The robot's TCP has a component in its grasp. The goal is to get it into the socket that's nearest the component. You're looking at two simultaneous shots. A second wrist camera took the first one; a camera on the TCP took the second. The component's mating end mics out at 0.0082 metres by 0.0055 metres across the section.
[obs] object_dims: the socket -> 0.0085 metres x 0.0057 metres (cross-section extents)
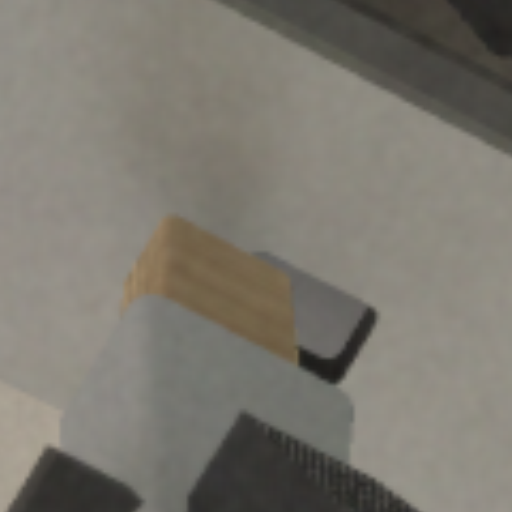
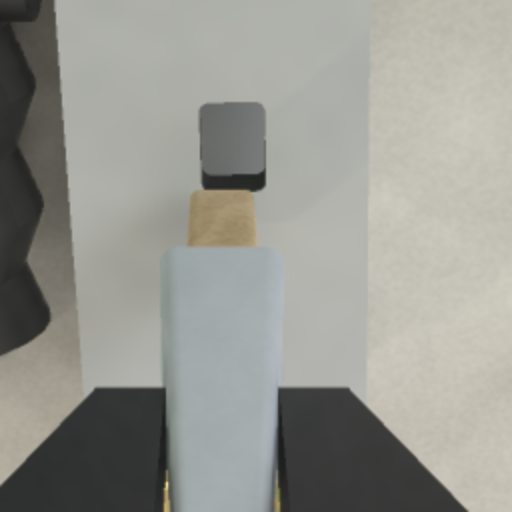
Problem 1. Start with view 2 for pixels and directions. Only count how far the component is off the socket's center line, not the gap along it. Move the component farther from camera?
No

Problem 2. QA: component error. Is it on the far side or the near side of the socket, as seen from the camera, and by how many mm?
Far side, 6.3 mm

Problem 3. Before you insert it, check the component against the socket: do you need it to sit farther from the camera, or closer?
Closer

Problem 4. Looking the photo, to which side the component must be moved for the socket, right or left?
Right

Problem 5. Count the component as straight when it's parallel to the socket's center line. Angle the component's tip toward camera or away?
toward
